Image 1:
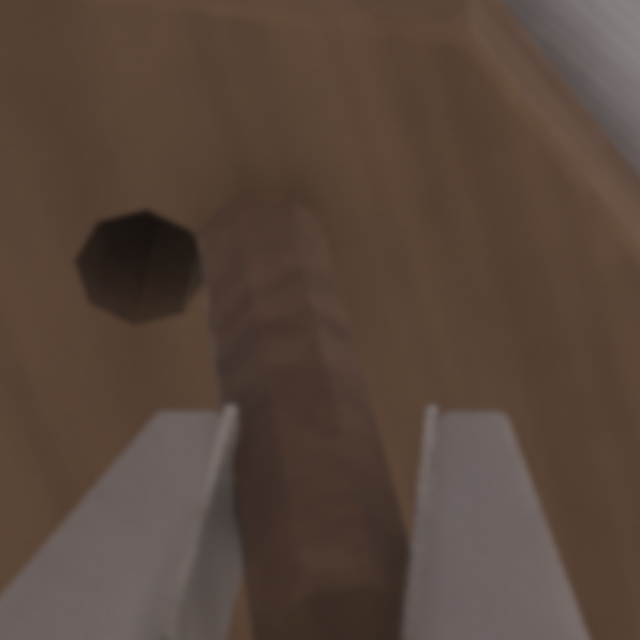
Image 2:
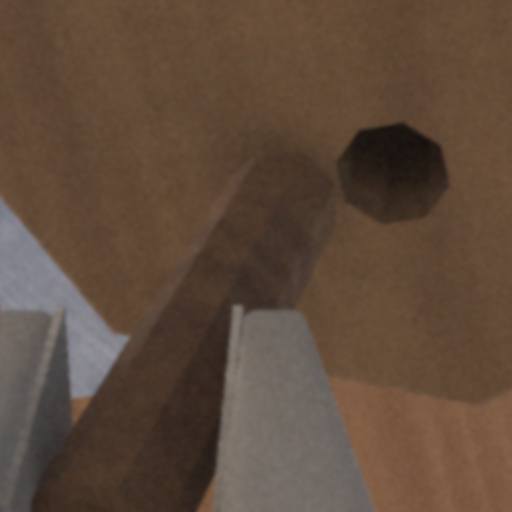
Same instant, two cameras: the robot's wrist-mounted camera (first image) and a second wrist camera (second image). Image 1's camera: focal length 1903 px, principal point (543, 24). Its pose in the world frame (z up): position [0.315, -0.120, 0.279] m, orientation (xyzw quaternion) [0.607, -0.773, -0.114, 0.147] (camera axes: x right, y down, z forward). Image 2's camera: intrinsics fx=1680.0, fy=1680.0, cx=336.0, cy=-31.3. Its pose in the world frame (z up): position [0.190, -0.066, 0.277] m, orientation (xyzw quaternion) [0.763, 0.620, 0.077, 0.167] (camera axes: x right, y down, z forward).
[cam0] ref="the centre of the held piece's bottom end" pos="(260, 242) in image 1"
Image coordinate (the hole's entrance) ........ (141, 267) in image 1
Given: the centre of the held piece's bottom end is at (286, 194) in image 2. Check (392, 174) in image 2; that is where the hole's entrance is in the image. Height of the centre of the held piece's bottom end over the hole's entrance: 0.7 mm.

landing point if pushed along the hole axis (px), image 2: (287, 191)
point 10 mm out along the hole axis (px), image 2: (385, 232)
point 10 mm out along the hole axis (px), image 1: (126, 335)
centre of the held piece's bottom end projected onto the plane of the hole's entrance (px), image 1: (260, 238)
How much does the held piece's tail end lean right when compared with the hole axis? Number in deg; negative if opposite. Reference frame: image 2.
-8
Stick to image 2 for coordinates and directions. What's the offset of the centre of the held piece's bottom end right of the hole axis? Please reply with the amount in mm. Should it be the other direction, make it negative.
-9
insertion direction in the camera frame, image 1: [-0.09, -0.35, 0.93]
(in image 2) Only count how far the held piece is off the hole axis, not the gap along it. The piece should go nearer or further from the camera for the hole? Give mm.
Nearer, 4 mm.
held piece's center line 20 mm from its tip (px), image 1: (288, 381)
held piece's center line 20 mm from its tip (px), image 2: (217, 318)
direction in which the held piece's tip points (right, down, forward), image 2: [0.23, -0.34, 0.91]
